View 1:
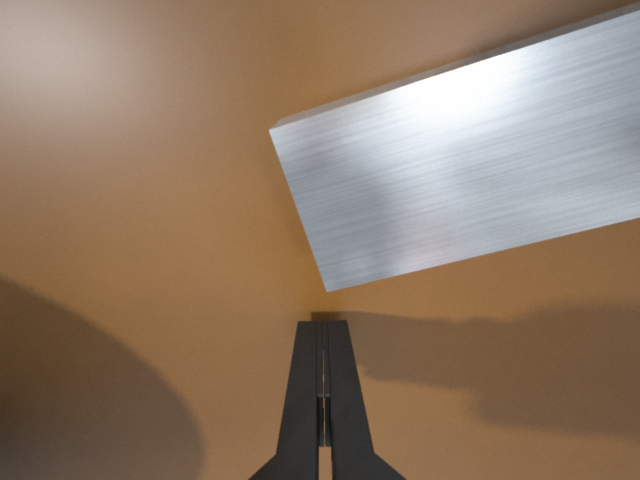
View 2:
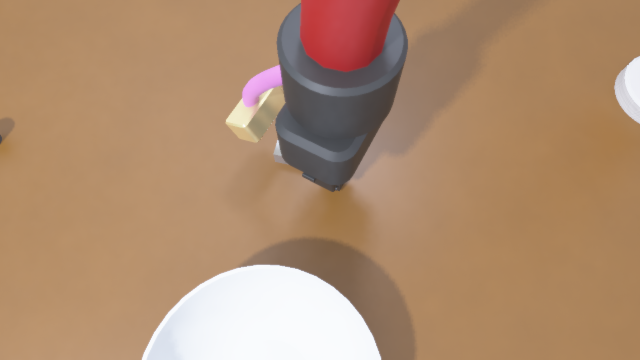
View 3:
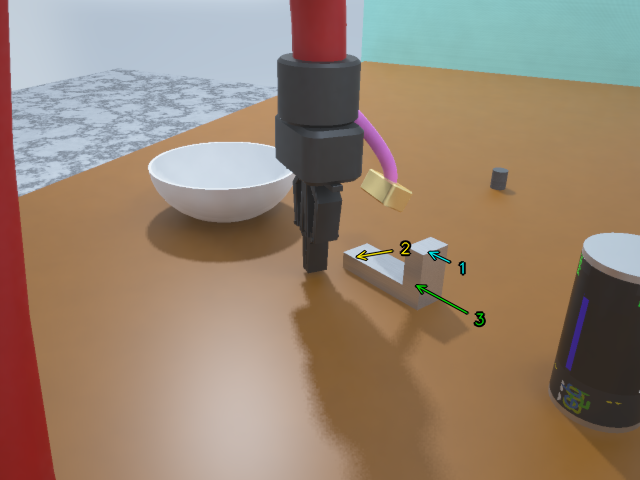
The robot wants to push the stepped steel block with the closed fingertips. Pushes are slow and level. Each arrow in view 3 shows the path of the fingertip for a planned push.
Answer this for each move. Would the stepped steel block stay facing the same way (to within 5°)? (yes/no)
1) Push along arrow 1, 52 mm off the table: yes
